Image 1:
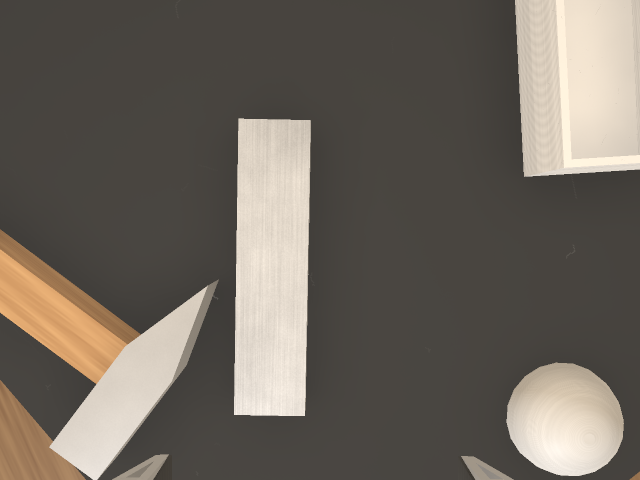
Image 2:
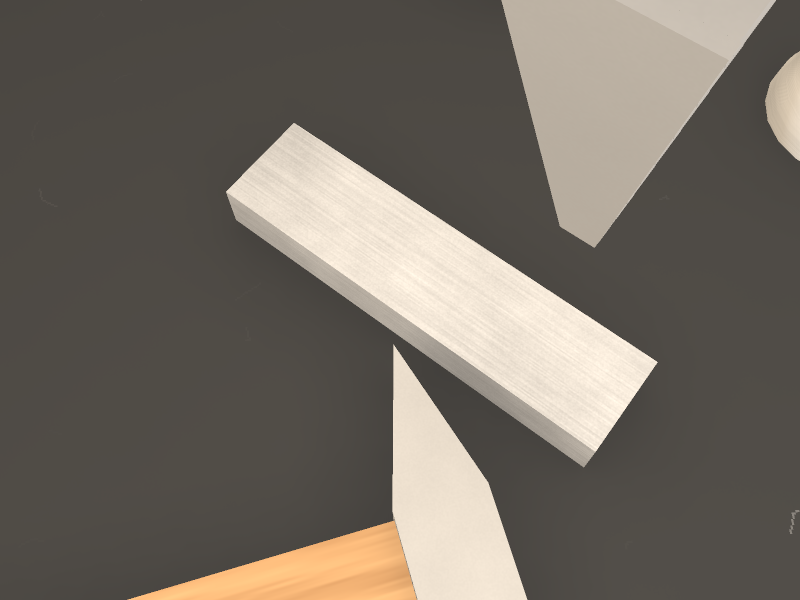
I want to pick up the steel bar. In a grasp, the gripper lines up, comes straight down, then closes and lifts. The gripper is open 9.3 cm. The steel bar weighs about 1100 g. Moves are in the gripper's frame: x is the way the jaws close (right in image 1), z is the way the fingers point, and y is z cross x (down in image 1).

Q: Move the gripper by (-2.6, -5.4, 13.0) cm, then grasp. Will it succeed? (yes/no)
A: yes
